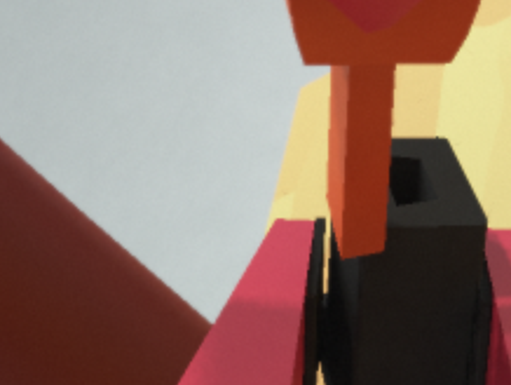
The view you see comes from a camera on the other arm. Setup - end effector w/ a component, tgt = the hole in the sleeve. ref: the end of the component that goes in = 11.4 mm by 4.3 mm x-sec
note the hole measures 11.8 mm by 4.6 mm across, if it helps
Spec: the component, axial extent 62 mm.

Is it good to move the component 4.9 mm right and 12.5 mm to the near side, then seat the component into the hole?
Not yet. That move goes the wrong way. Shift the component 4.9 mm right and 12.5 mm to the far side. Then push it straight in.

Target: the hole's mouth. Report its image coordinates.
(407, 178)

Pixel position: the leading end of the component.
(355, 229)

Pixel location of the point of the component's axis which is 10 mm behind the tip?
(359, 136)

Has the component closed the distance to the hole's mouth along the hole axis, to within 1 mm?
Yes

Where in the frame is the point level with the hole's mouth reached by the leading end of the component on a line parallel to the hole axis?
(354, 234)
